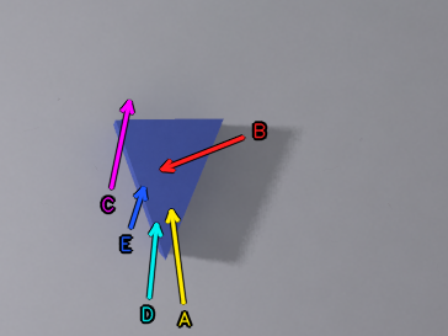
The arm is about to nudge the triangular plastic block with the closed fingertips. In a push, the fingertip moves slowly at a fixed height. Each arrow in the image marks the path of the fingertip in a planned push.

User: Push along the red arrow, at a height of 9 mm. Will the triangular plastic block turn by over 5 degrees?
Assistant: Yes
